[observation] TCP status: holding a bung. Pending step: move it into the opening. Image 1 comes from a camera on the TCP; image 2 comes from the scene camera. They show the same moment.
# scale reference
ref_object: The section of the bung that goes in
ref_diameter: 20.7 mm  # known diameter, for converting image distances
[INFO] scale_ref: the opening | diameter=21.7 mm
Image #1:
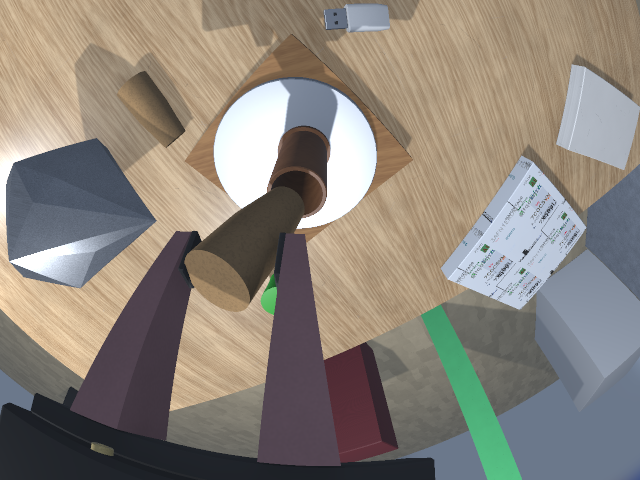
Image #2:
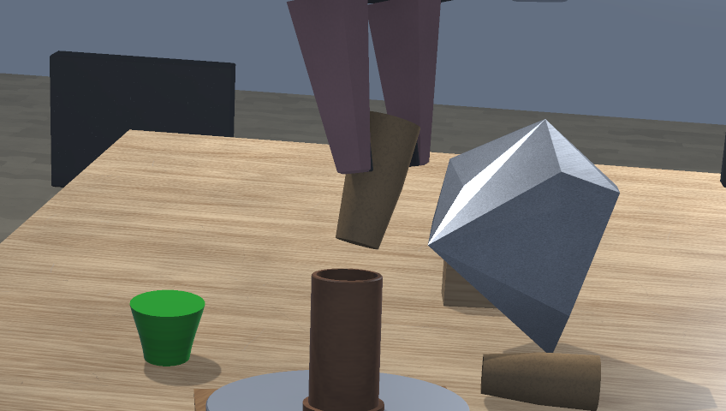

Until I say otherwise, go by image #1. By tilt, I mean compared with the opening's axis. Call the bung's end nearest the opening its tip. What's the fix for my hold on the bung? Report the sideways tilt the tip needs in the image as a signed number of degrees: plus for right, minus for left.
-19°
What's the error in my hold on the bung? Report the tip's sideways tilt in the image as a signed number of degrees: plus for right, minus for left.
19°
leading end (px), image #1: (285, 205)
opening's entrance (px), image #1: (296, 194)
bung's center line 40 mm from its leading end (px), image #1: (226, 270)
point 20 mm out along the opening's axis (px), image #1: (292, 222)
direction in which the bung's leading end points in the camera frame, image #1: [0.34, -0.55, 0.76]
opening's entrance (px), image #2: (347, 274)
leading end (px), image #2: (356, 243)
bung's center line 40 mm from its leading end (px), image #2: (386, 135)
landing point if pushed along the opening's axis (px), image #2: (356, 274)
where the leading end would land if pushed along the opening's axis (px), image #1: (288, 191)
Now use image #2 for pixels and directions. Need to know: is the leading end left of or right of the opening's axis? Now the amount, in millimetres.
right, 3.1 mm
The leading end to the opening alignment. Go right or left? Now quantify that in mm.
left, 3.1 mm
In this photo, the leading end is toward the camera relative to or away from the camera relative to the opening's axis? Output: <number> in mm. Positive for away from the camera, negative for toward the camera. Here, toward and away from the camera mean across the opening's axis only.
1.7
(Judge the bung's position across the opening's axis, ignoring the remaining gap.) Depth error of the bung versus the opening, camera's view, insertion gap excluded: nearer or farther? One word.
farther
